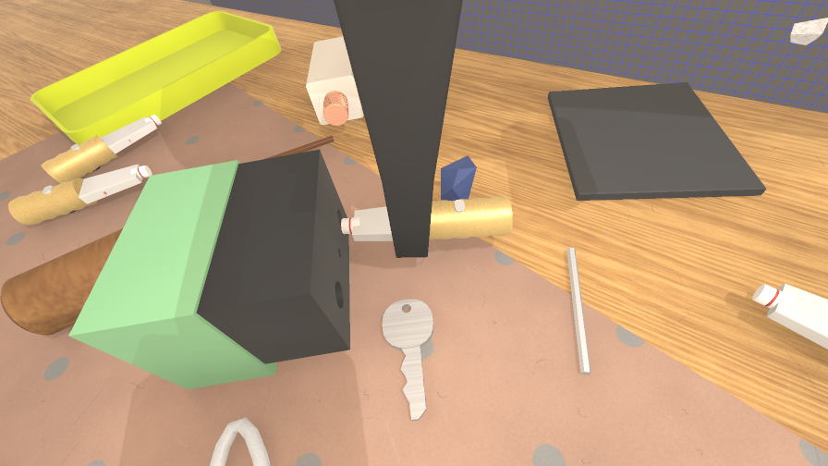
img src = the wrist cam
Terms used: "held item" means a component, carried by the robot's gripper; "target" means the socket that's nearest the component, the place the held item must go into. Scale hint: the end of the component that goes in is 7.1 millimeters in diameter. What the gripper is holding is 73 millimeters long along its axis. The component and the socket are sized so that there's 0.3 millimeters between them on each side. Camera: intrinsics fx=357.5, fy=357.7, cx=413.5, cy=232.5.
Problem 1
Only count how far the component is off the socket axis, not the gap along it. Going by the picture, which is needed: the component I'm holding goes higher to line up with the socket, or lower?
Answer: higher

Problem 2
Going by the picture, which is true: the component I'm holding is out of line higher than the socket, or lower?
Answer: lower

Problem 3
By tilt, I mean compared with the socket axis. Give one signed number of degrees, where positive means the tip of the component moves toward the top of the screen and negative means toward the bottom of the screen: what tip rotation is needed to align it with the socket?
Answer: -6
